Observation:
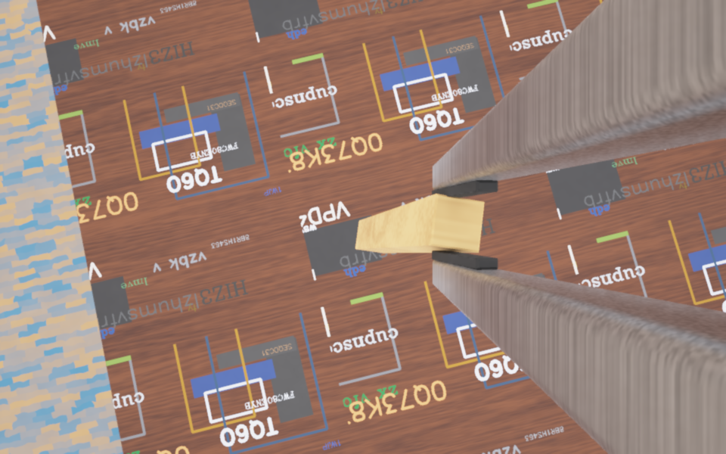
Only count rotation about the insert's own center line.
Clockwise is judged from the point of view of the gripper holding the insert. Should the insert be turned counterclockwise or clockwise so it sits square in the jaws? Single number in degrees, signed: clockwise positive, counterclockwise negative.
-9
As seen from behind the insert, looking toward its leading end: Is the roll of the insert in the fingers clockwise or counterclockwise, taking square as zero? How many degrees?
9° clockwise
